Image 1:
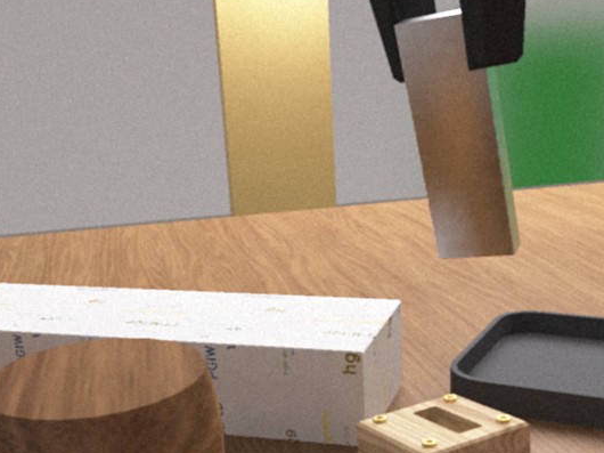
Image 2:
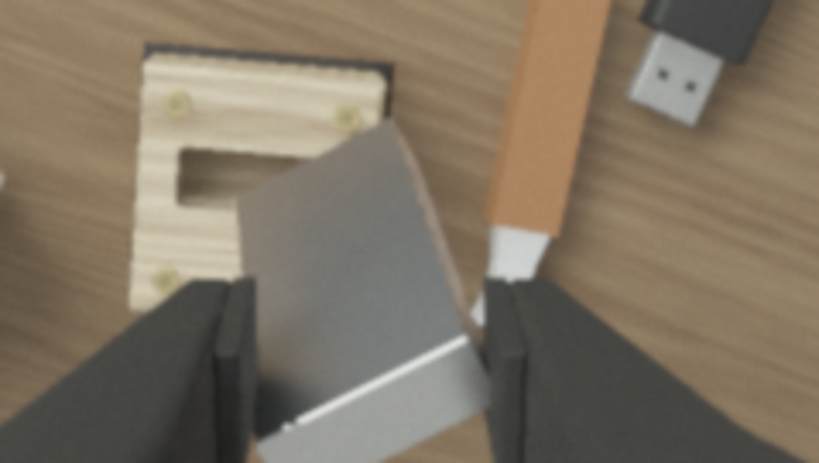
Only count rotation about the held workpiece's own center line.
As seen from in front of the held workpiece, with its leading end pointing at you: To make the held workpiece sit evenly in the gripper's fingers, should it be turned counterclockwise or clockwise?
counterclockwise
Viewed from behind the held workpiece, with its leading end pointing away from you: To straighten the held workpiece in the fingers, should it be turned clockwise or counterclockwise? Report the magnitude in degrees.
clockwise, 27°
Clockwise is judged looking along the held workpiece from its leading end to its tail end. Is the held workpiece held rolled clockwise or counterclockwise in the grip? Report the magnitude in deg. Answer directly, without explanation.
clockwise, 27°
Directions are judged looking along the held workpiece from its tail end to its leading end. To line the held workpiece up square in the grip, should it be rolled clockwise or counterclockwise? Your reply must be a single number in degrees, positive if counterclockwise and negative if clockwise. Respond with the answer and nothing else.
-27
